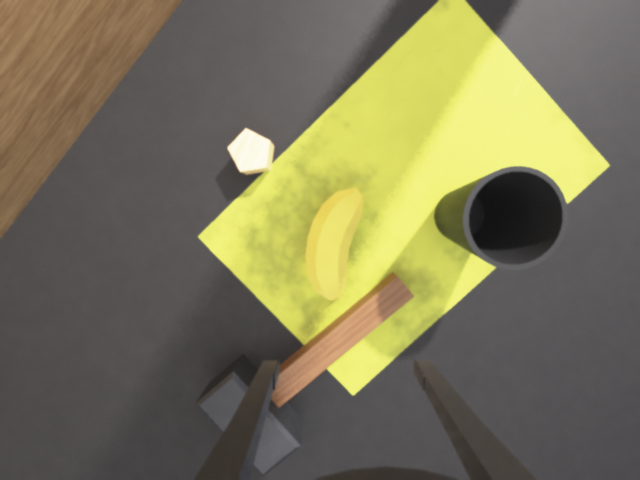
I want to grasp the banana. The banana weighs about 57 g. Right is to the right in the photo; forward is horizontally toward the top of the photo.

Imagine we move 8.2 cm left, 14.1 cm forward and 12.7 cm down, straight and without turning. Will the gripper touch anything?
No
